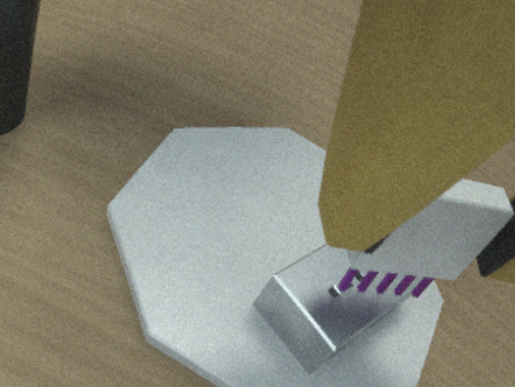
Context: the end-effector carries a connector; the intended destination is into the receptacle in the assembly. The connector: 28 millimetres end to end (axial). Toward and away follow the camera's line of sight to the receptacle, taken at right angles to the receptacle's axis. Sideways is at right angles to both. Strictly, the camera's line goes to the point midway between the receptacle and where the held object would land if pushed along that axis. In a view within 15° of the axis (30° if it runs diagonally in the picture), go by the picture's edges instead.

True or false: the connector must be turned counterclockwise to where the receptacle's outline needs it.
True
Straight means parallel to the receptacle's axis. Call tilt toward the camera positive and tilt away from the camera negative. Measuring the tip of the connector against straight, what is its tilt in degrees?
-5.6°
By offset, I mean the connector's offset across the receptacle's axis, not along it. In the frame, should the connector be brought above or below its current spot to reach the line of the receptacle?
Above
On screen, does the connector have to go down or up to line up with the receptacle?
Up
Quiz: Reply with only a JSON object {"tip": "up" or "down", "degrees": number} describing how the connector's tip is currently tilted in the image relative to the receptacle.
{"tip": "down", "degrees": 5.0}
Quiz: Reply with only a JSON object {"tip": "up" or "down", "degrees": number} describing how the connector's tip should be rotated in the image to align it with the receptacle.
{"tip": "up", "degrees": 5.0}
